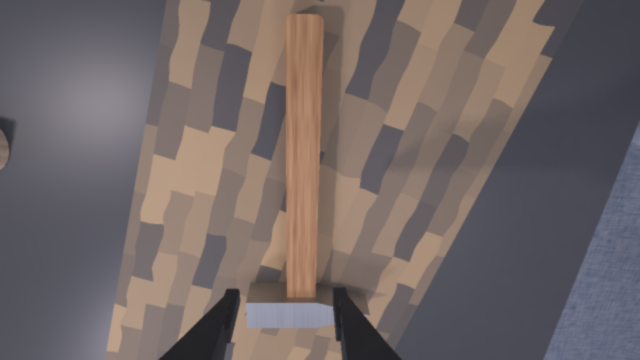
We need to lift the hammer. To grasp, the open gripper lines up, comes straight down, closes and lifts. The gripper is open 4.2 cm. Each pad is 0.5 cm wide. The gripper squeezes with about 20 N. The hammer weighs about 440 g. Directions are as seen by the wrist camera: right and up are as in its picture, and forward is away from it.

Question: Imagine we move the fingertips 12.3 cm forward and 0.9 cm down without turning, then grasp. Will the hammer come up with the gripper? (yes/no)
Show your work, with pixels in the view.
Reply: Open fingertips: [273, 258] and [327, 258]
Their height above the table: 1.3 cm
Way in: clear.
The fingers overlap it by 0.6 cm from their tips.
Width at the pads: 2.2 cm
Once gripped, the pads press on it head-on.
Weight: about 440 g
Center of mass: [297, 290], 3.2 cm horizontally from the middle of where it's gripped
The pads can hold that.
Answer: yes

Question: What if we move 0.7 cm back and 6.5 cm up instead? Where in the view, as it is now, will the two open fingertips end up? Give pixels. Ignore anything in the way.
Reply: [236, 151] and [332, 151]

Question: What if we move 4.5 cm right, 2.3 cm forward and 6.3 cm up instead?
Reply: [336, 158] and [417, 158]

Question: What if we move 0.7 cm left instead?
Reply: [226, 294] and [318, 293]

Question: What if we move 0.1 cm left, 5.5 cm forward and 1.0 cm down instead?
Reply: [258, 283] and [328, 283]

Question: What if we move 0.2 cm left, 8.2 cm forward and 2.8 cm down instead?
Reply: [262, 300] and [325, 299]

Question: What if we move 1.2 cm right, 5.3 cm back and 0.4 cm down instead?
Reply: [242, 357] and [374, 354]

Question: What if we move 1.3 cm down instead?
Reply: [240, 322] and [332, 321]

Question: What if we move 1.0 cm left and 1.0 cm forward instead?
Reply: [223, 288] and [310, 287]
